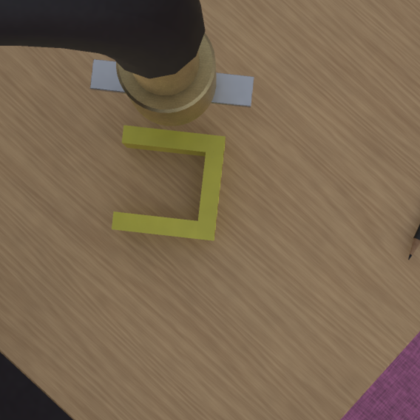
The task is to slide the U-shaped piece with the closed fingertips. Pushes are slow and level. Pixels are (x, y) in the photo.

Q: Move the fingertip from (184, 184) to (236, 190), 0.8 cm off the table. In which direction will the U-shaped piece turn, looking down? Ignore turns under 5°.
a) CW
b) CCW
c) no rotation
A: c
